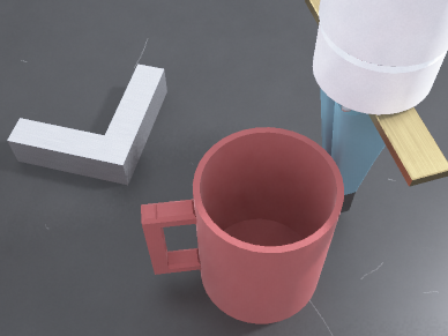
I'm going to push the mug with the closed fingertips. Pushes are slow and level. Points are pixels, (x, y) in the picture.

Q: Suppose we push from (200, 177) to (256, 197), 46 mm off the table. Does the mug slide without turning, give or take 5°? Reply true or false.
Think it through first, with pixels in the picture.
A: In the picture, it goes mostly right.
The center of mass is at (252, 238). Projected to the push's height, it's at (252, 233).
The push's line passes above the center of mass.
Pushing right, above the center of mass, turns it clockwise.
Answer: false
